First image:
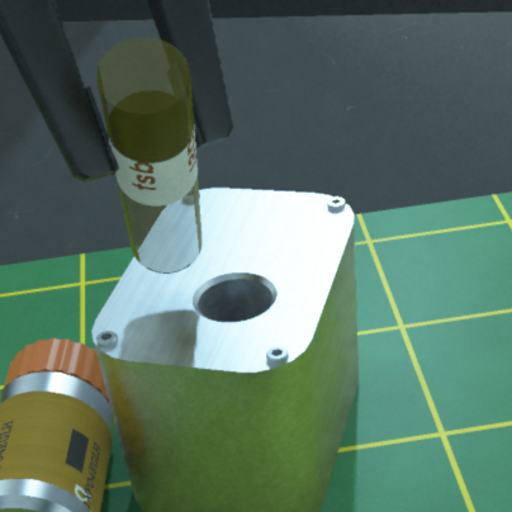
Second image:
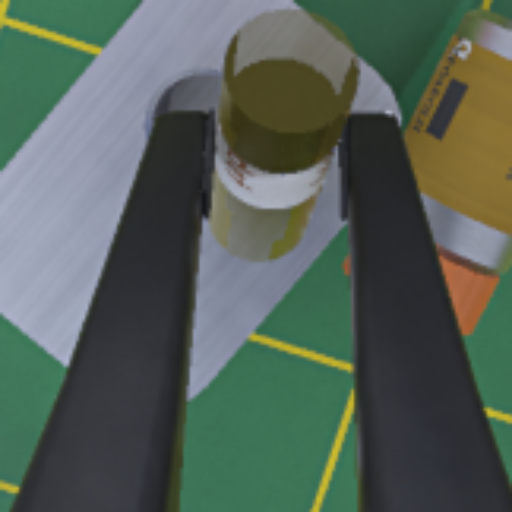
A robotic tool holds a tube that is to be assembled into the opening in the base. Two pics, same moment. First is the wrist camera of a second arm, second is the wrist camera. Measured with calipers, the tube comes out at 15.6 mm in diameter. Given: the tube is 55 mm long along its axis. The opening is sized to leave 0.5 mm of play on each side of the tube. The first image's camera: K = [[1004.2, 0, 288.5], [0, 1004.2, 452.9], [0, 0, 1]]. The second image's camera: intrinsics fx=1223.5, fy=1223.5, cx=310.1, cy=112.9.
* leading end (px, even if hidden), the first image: [167, 244]
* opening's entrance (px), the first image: [234, 296]
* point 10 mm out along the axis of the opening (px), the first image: [229, 258]
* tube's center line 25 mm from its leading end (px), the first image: [157, 177]
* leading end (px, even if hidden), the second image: [257, 215]
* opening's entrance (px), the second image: [202, 125]
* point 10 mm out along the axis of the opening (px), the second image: [197, 131]
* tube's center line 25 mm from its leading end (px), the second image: [270, 159]
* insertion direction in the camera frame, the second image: [-0.01, -0.08, 1.00]
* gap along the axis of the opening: 9.7 mm
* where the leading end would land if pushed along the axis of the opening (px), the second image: [260, 205]
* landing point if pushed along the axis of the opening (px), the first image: [173, 281]
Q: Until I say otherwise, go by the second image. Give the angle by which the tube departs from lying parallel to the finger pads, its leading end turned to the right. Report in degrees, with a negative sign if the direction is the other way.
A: -6
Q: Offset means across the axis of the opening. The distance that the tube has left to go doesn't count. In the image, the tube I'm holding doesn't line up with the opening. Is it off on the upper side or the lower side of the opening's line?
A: lower
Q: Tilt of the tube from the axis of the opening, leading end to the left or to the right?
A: left
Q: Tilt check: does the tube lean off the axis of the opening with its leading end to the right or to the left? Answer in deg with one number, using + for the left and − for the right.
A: 6
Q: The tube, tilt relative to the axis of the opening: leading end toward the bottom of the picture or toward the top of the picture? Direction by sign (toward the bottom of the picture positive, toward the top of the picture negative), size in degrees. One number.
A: 27
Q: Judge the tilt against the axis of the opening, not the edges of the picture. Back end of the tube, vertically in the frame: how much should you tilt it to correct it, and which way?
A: 27°, down
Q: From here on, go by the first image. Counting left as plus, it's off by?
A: 12.9 mm
